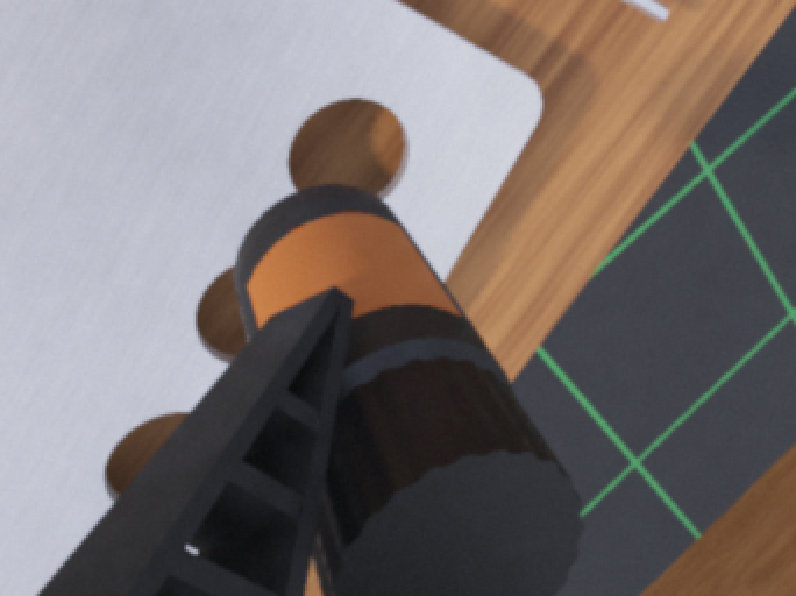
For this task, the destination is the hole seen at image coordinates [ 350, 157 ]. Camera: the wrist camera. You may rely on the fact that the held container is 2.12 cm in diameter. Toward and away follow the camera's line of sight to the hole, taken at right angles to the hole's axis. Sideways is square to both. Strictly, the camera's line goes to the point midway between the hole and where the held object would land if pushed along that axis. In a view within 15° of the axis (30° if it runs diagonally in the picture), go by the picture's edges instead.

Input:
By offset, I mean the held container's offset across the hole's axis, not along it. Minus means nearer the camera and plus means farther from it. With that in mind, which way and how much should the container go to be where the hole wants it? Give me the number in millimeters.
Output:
+11.9 mm
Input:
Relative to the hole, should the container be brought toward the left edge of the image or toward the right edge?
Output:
It should be brought toward the right edge.
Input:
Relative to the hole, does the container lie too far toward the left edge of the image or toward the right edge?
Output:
It lies too far toward the left edge.
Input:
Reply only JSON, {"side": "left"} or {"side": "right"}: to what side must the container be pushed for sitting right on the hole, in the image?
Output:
{"side": "right"}
